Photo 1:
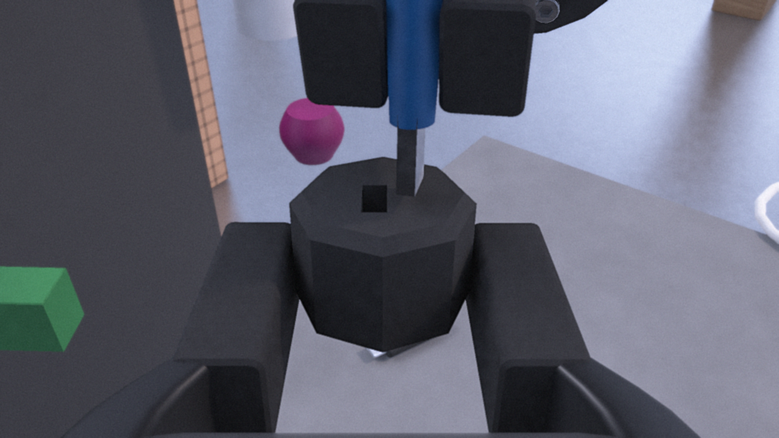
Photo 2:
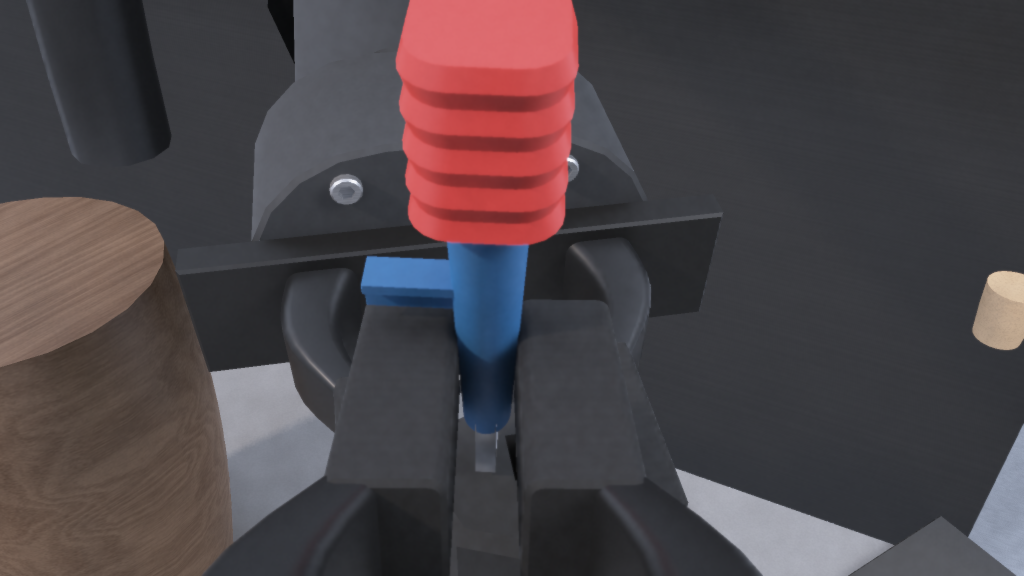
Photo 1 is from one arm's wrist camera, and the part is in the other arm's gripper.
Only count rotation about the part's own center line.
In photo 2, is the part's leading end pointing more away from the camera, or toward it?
Away

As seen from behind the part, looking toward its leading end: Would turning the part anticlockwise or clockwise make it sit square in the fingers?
Anticlockwise

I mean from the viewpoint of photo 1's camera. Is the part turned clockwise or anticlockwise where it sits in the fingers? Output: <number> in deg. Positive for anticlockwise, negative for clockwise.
-3

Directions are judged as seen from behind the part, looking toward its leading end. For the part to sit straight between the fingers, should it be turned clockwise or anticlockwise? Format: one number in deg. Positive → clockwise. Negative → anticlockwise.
-3
